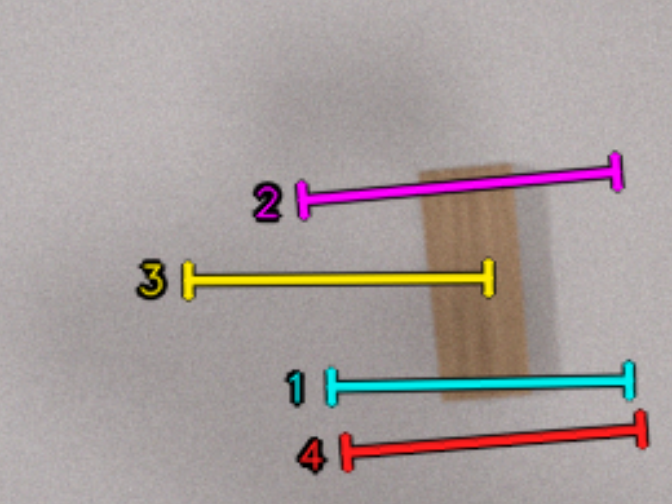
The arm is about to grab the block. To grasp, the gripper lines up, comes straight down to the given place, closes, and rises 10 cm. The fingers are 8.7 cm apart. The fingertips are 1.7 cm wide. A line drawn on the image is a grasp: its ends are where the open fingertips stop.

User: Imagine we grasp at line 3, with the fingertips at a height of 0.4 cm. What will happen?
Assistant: A finger hits the block on the way in.
